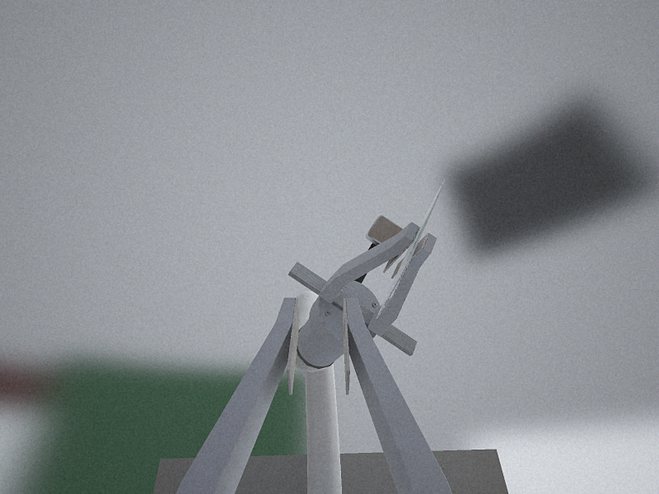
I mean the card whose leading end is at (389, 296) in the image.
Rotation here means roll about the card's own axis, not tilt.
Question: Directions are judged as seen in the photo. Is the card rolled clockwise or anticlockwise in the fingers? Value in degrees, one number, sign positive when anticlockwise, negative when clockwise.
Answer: 11
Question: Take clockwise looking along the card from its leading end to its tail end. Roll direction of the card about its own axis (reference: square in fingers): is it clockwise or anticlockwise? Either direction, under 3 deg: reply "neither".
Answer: anticlockwise
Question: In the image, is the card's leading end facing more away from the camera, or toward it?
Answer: toward
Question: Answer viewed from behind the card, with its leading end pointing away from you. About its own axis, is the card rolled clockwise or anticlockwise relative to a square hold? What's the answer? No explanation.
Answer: clockwise
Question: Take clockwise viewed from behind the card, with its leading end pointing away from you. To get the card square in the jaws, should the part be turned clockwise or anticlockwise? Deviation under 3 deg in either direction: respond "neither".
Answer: anticlockwise
